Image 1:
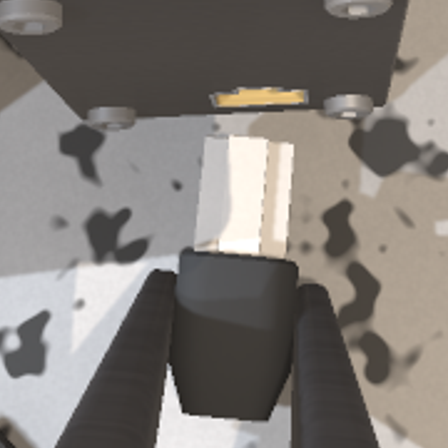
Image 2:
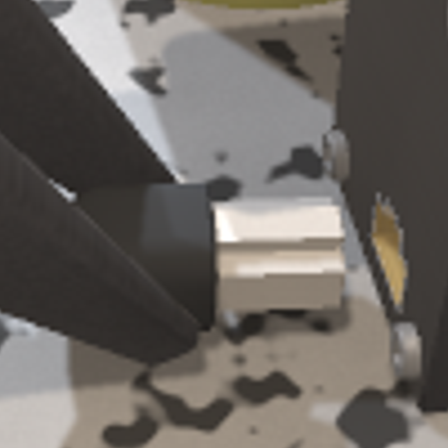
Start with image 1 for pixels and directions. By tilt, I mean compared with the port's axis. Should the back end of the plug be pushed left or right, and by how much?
Right, 7°
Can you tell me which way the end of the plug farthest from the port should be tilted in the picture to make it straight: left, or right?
Right
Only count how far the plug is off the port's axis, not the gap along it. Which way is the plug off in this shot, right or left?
It's off to the left.
